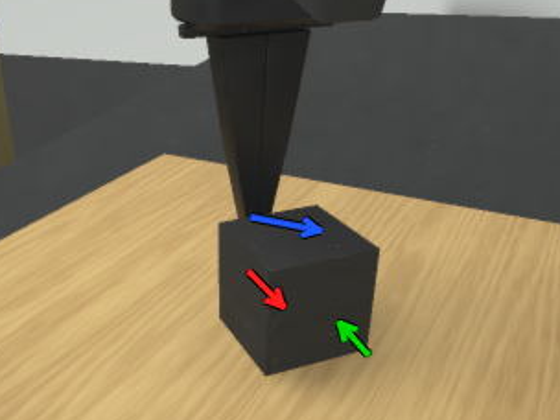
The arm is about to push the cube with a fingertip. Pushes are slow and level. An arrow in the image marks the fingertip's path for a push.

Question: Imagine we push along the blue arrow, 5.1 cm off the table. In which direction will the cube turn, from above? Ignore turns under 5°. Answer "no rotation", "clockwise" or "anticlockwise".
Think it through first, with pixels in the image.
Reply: The push goes from (252, 217) to (319, 230).
In the image, it goes mostly right.
The center of mass is at (292, 285). Projected to the push's height, it's at (294, 253).
The push's line passes above the center of mass.
Pushing right, above the center of mass, turns it clockwise.
Answer: clockwise
